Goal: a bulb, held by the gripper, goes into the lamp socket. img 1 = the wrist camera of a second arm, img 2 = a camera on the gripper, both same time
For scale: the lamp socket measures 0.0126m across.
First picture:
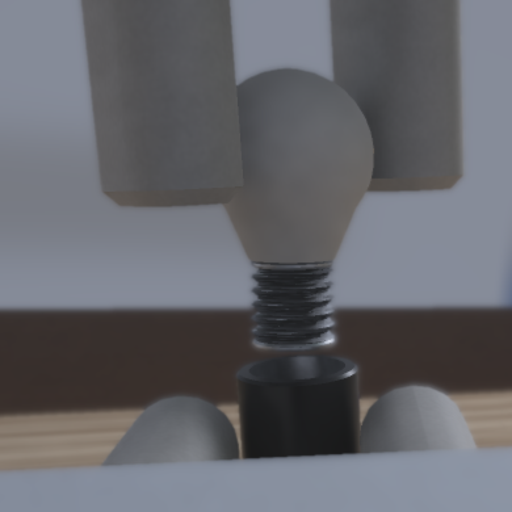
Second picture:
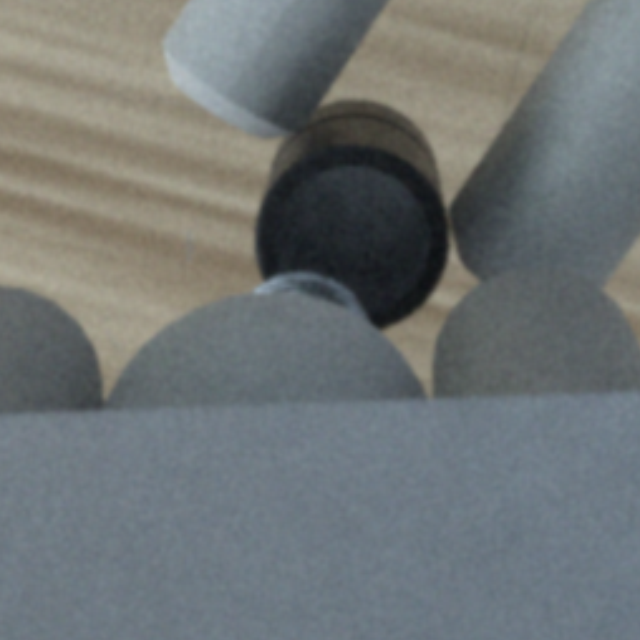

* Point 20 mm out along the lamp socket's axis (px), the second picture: [349, 315]
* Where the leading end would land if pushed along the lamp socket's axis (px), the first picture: [294, 352]
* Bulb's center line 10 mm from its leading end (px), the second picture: [290, 383]
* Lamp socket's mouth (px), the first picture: [297, 367]
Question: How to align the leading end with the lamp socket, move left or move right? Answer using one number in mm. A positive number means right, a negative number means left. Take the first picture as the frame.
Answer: 0
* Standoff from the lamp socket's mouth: 1 mm
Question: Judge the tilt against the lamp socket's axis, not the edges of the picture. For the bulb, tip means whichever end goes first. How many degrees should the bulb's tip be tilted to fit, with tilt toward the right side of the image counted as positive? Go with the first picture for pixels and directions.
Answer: 2.2°
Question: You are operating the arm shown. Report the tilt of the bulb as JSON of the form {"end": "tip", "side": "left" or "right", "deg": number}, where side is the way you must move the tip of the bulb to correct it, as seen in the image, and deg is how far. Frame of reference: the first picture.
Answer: {"end": "tip", "side": "right", "deg": 2.2}
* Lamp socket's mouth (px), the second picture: [352, 242]
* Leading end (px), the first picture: [293, 344]
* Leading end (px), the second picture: [301, 340]
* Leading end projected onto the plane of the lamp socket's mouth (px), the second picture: [302, 336]
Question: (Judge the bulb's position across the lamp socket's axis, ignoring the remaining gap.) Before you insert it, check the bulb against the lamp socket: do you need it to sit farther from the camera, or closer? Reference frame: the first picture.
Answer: Closer
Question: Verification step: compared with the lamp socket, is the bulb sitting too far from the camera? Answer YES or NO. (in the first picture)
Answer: YES
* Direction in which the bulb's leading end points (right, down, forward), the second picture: [-0.01, -0.19, 0.98]
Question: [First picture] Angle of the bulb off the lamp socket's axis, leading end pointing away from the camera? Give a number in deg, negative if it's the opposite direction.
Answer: -1.4
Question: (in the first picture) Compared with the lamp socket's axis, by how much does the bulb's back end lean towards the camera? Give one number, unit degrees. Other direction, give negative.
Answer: -1.4
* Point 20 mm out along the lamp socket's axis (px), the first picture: [288, 213]
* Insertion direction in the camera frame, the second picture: [-0.05, -0.19, 0.98]
